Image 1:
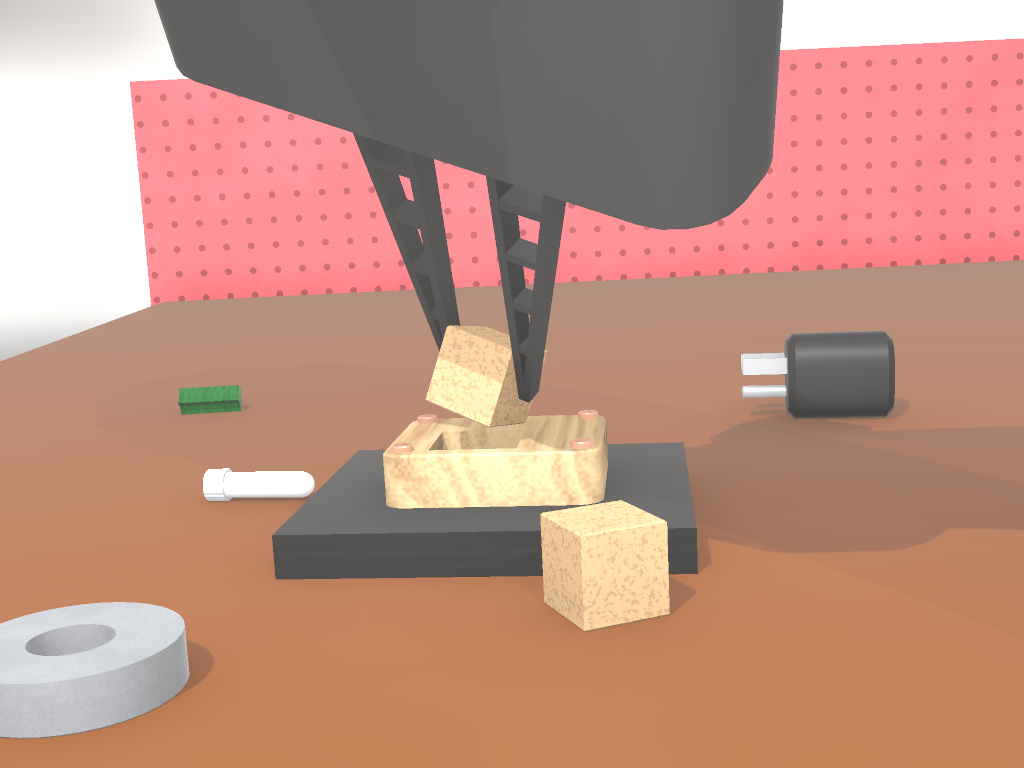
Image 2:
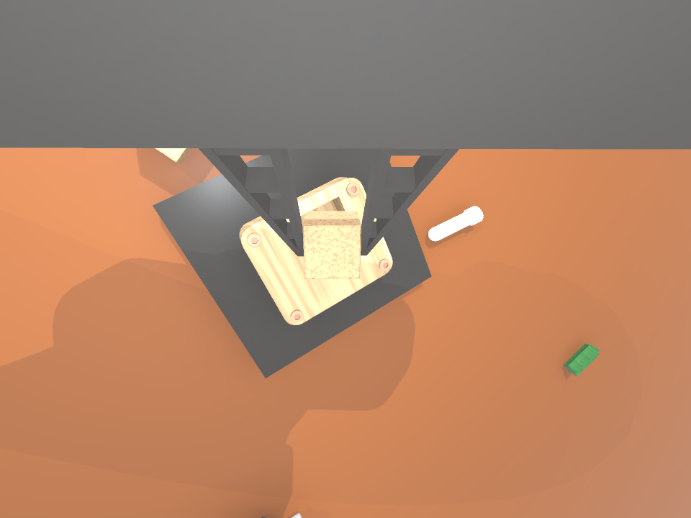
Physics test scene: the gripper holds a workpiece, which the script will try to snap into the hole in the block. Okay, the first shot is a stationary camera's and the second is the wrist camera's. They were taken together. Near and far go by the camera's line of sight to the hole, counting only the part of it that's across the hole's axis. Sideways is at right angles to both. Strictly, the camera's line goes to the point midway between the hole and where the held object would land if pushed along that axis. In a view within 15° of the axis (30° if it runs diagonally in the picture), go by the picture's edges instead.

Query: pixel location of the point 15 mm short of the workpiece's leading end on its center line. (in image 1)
(491, 361)

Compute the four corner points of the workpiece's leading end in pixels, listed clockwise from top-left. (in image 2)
(307, 212), (355, 211), (355, 256), (309, 256)

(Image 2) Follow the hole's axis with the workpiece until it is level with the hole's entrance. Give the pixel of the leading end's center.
(326, 232)

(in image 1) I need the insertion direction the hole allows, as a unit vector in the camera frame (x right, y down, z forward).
[0.05, 0.99, 0.16]

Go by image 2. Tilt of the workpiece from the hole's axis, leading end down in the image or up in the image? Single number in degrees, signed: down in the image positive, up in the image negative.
-16

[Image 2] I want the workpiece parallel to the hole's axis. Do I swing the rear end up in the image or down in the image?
Up

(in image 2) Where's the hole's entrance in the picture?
(326, 232)

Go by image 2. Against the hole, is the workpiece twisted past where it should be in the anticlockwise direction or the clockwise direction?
clockwise

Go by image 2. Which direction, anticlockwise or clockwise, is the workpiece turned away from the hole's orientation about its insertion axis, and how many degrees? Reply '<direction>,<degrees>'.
clockwise,23

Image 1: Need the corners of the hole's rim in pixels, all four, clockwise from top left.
(442, 432), (525, 429), (516, 448), (428, 450)

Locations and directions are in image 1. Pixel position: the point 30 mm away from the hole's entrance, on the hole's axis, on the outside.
(472, 333)

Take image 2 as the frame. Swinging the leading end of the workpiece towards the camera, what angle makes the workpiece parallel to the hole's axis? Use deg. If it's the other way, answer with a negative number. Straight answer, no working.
11

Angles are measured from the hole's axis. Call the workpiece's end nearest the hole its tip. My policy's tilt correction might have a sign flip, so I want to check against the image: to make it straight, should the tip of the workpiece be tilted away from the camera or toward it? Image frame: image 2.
The tip should be tilted toward the camera.

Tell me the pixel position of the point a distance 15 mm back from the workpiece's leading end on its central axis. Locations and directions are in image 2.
(332, 246)

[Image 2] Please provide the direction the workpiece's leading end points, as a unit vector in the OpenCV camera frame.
[-0.05, -0.36, 0.93]

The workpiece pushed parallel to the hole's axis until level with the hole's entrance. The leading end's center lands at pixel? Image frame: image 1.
(477, 439)

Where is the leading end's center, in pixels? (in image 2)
(332, 234)

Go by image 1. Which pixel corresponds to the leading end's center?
(475, 412)

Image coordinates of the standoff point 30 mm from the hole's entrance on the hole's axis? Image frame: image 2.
(350, 244)

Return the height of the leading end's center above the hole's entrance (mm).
8

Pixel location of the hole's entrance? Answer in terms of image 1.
(478, 439)

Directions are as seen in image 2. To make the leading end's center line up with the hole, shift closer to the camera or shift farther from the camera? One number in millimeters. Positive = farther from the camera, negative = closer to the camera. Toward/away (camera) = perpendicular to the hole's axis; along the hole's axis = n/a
0

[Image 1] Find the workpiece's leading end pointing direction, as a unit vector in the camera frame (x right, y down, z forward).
[-0.29, 0.94, 0.18]

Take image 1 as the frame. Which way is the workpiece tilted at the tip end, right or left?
Left

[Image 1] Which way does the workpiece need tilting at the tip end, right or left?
Right
